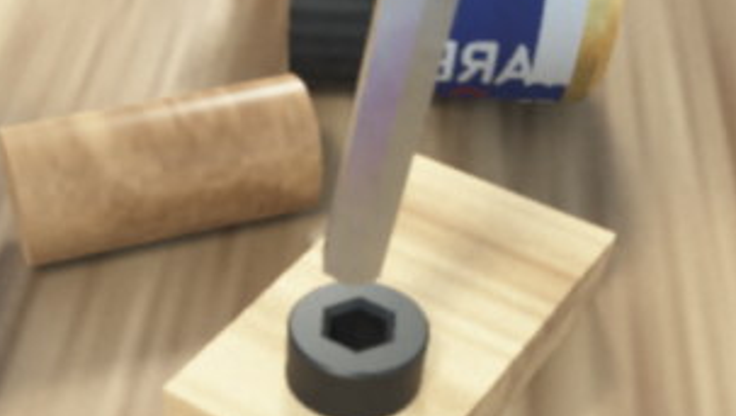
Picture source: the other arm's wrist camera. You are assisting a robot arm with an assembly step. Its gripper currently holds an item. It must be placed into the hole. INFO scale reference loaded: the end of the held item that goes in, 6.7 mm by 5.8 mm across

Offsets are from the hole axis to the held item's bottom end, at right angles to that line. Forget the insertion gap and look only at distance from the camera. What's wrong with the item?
Too close to the camera.
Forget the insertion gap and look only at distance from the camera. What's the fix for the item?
Move it away from the camera.
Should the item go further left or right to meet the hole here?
right
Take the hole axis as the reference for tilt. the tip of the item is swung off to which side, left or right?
left
